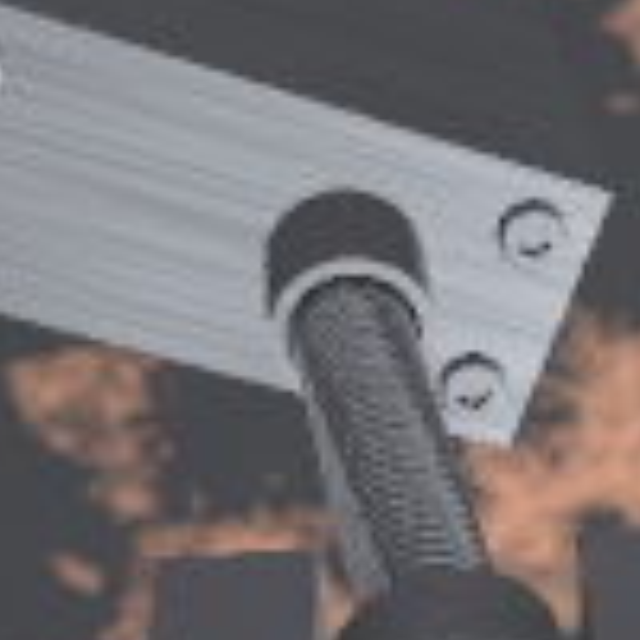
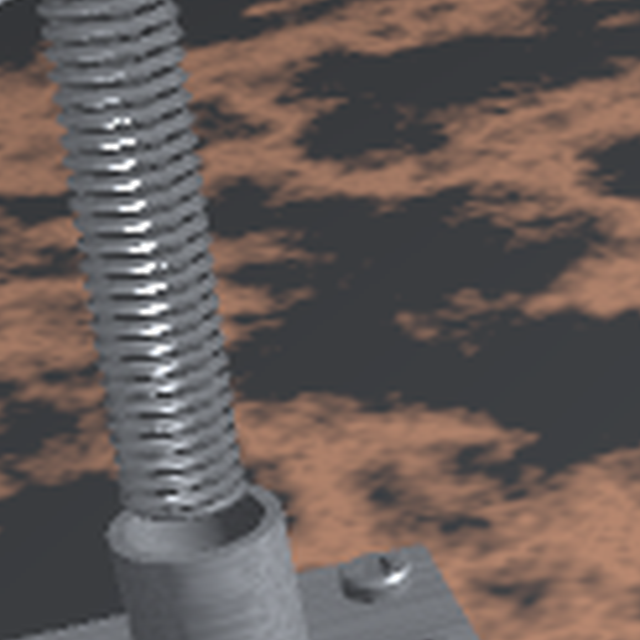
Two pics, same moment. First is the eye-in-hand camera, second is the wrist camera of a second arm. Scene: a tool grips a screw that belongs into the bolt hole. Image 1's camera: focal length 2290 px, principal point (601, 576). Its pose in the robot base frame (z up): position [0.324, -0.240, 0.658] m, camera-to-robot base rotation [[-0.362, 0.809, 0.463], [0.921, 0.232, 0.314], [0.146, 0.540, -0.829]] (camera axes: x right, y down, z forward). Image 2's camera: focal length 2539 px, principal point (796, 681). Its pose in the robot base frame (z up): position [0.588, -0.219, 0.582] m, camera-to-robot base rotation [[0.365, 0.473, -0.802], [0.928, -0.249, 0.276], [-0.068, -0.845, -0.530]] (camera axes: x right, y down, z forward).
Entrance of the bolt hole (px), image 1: (353, 335)
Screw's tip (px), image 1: (353, 337)
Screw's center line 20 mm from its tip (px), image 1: (387, 457)
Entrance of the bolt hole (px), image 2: (194, 521)
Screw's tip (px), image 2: (183, 496)
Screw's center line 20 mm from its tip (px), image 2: (146, 257)
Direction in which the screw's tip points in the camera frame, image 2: [0.02, 0.87, 0.49]
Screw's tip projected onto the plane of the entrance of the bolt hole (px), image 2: (188, 518)
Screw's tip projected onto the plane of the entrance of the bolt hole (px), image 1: (352, 326)

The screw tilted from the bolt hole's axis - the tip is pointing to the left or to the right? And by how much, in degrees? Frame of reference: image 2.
3° left

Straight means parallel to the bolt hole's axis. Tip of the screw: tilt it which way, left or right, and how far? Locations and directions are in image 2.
3° to the right

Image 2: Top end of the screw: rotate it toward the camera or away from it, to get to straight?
Toward

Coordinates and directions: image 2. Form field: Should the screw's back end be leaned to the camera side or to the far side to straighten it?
The back end should be leaned 2° to the camera side.
